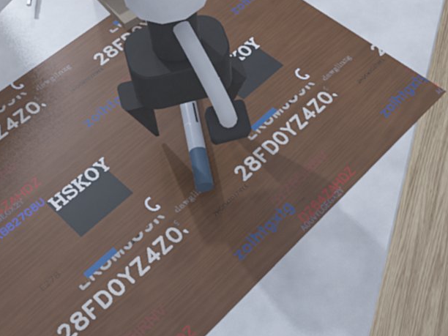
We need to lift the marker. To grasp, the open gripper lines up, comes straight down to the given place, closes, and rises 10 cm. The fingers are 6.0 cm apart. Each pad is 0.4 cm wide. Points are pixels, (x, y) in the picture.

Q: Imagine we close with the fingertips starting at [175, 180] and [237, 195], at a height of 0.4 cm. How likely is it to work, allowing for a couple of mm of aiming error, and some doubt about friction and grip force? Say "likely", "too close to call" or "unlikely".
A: too close to call
